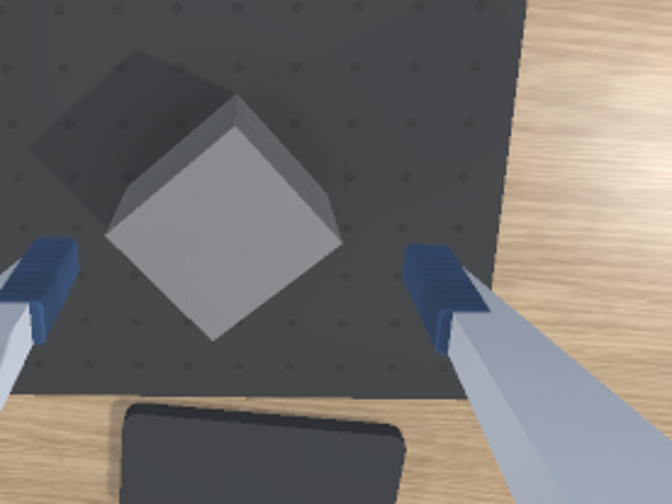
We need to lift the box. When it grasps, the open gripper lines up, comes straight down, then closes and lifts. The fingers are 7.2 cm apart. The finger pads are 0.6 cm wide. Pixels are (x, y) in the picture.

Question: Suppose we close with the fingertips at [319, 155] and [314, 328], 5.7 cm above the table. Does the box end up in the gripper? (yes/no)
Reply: no
